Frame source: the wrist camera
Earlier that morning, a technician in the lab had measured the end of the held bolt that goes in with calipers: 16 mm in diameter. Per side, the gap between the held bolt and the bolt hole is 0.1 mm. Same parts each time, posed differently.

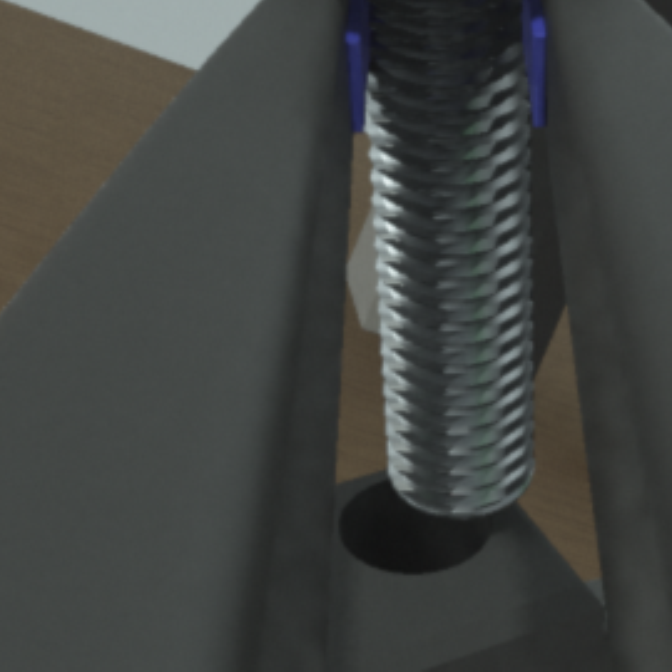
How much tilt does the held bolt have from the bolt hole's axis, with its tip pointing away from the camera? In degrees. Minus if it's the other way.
7
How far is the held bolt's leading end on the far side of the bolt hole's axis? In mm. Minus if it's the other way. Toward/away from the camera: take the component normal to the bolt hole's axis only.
3.5
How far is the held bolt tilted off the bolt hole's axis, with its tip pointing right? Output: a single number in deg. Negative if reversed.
1
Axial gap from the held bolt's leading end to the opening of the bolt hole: 3.8 mm

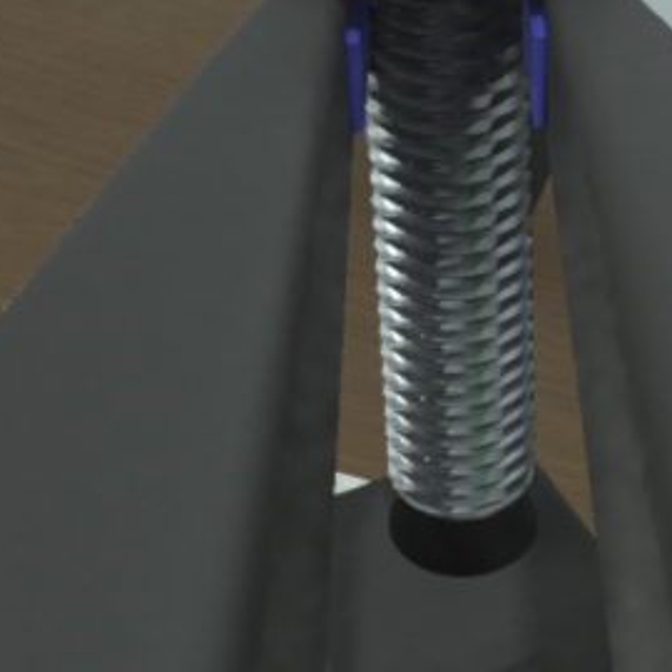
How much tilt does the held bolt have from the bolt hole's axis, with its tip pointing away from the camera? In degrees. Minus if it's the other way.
0
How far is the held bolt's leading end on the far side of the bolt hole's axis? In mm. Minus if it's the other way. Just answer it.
0.0
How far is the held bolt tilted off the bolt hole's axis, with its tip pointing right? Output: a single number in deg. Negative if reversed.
0
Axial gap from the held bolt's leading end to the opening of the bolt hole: 6.9 mm

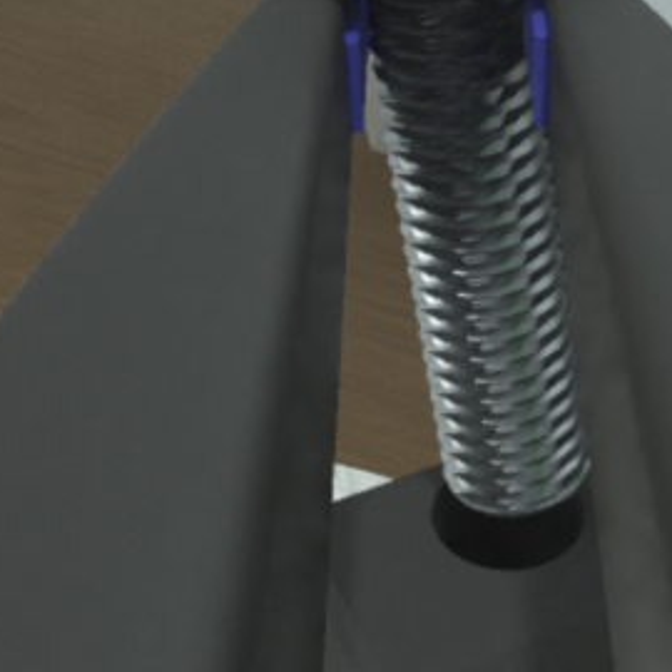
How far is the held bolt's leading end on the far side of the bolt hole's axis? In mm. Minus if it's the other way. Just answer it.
2.8
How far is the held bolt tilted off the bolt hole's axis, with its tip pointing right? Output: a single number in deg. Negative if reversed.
6
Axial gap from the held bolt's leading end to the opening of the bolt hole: 3.6 mm

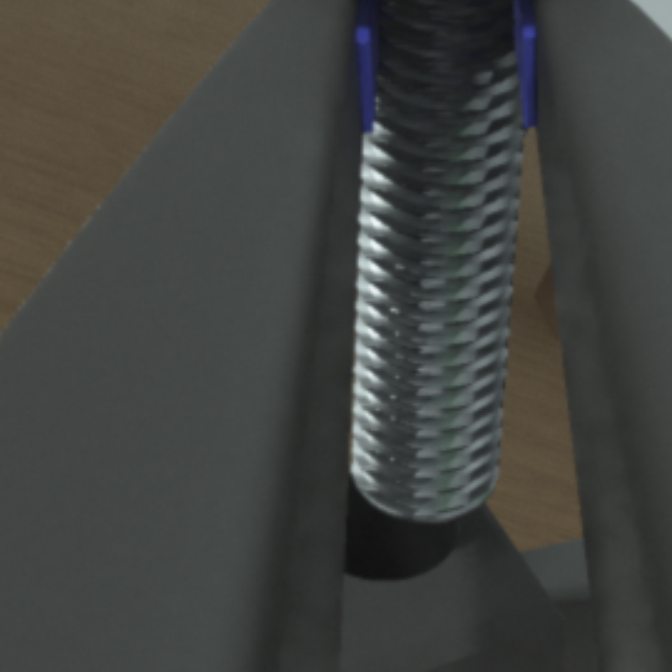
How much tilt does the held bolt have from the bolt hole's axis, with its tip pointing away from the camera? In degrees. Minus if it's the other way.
0
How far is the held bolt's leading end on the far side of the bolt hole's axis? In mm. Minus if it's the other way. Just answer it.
1.3
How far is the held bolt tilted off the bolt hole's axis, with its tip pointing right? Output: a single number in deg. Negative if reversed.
-1
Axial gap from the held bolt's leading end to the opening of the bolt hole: 5.8 mm

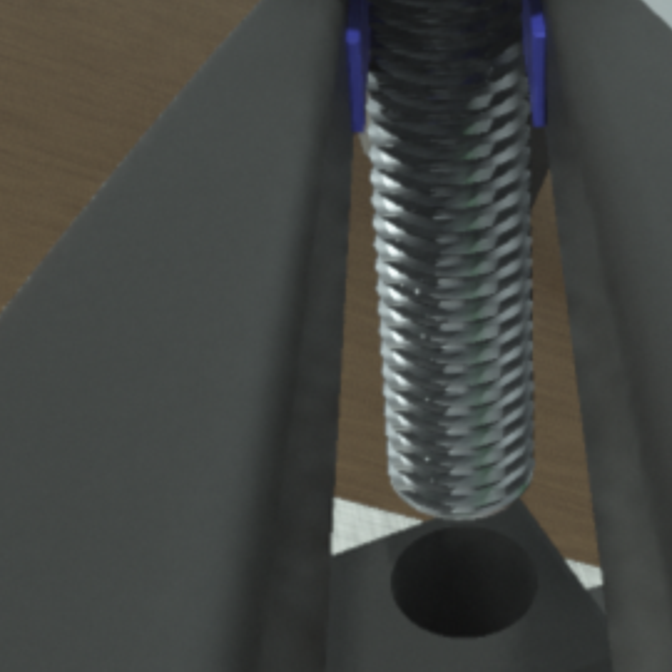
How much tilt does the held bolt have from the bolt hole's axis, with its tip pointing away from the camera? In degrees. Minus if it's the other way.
0
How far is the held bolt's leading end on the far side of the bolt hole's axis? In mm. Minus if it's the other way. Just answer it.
0.0
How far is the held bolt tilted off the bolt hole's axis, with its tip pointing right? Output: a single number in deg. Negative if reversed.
0
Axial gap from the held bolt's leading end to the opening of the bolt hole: 15.5 mm

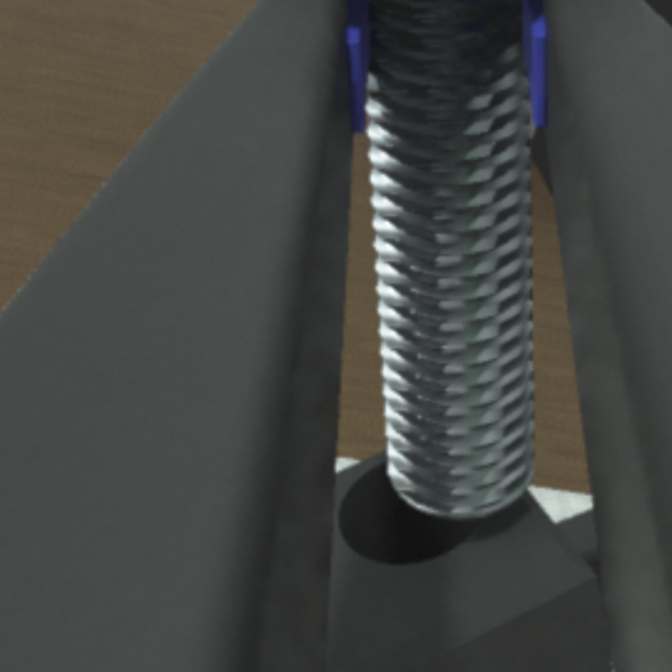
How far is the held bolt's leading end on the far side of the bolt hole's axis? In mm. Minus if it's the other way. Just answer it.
-0.9
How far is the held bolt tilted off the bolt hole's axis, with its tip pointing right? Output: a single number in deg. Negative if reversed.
-8
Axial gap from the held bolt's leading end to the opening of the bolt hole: 4.2 mm

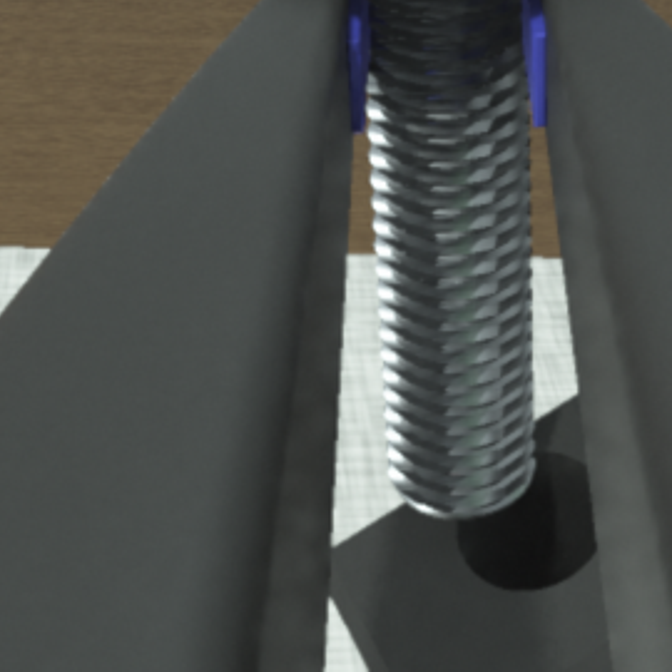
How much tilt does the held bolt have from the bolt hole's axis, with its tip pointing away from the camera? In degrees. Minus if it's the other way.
-8
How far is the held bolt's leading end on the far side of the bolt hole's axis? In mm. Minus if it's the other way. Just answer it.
7.1
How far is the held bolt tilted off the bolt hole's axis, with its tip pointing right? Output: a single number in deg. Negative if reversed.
-17
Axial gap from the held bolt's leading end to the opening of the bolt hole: 2.9 mm
